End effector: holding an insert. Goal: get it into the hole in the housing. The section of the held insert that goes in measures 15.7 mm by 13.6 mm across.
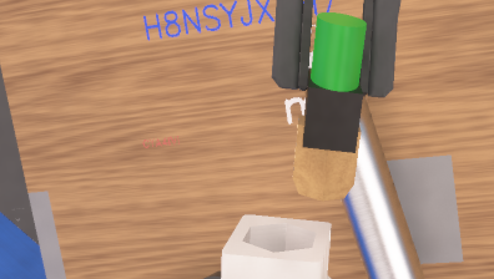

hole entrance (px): (280, 236)
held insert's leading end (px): (321, 191)
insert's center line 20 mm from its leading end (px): (331, 107)
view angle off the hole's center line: 66.9°
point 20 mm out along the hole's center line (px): (285, 155)
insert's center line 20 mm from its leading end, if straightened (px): (328, 106)
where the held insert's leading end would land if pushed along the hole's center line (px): (317, 240)
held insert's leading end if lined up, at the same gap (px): (283, 187)

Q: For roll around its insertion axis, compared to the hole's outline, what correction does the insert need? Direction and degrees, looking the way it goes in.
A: Clockwise 6.9°

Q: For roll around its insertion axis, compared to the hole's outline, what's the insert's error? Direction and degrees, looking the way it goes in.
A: Counterclockwise 6.9°
